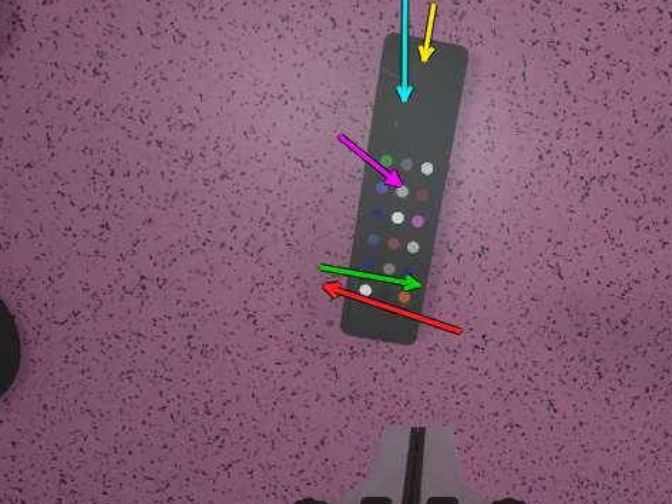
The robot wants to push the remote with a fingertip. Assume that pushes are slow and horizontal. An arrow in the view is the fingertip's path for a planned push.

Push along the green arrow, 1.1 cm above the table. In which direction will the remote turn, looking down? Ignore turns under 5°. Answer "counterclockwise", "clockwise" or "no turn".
counterclockwise
